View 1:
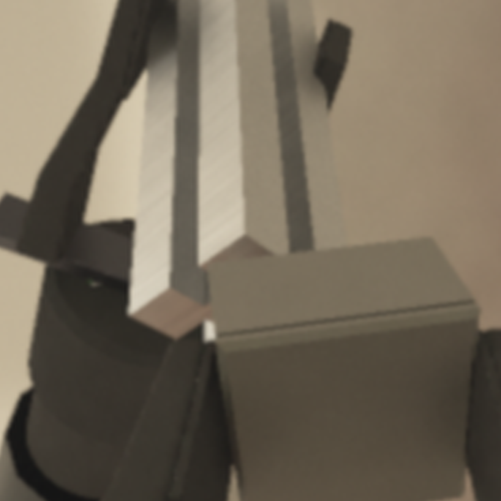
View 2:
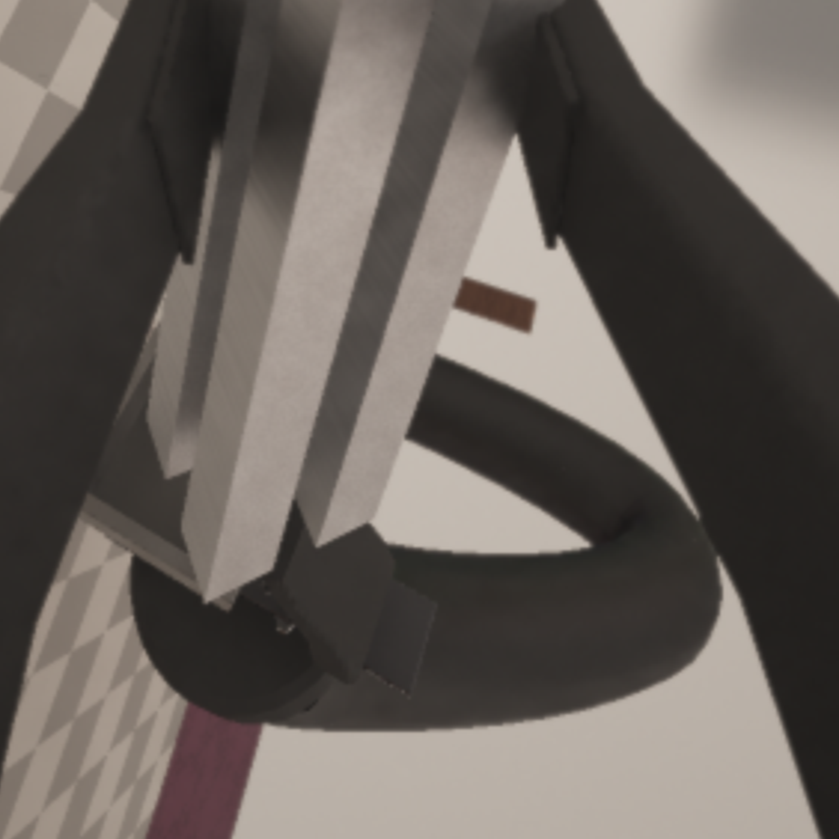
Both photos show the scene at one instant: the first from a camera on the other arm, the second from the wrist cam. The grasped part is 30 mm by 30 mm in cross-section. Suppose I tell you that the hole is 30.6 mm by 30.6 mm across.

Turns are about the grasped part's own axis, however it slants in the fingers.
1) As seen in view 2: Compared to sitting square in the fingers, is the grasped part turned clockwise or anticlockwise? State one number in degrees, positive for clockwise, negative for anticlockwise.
-28.0
